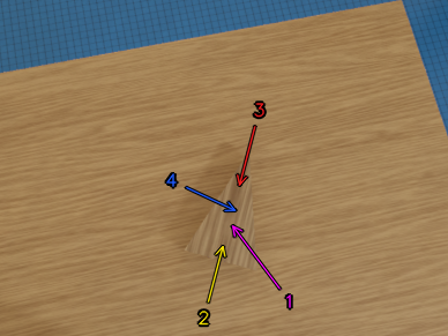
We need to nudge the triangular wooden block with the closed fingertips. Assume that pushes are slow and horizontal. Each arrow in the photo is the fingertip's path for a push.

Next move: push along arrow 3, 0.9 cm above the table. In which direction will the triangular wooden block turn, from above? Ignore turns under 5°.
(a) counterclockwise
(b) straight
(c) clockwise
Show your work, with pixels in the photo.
The push goes from (255, 126) to (239, 184).
In the photo, it goes mostly down.
The center of mass is at (229, 223).
The push's line passes through the center of mass.
Pushing down, through the center of mass, slides it with almost no turn.
Answer: b
